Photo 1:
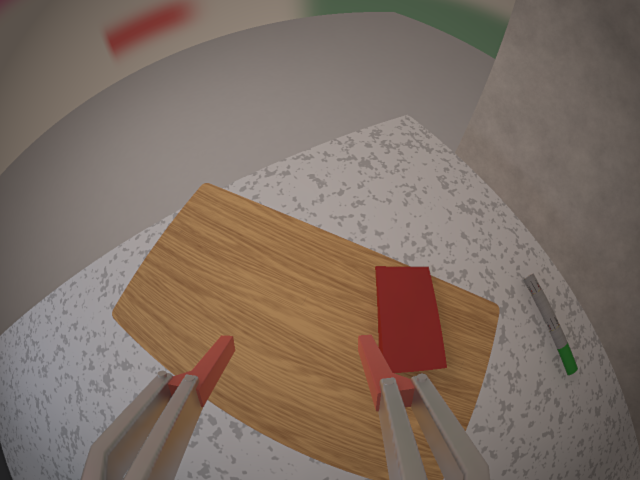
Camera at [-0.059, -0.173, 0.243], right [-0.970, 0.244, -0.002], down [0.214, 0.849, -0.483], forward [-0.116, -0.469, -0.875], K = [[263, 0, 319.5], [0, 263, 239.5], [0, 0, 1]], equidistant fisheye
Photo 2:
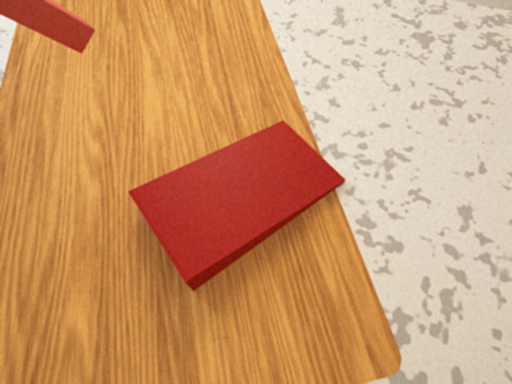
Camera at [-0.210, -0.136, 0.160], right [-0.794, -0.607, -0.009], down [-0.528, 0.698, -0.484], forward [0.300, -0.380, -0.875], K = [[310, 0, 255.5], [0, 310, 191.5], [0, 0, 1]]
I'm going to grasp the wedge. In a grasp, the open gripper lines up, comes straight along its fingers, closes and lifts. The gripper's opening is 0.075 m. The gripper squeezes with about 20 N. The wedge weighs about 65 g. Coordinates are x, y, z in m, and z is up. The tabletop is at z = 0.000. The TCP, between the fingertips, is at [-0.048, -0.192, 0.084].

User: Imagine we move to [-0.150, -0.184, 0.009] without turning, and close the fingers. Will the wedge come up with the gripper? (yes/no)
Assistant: yes

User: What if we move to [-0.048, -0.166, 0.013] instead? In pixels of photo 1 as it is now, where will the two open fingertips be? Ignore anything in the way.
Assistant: [265, 382] and [355, 381]

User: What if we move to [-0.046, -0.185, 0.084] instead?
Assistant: [233, 356] and [358, 356]

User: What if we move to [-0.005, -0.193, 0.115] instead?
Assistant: [148, 344] and [280, 356]

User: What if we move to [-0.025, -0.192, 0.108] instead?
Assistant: [184, 343] and [321, 349]
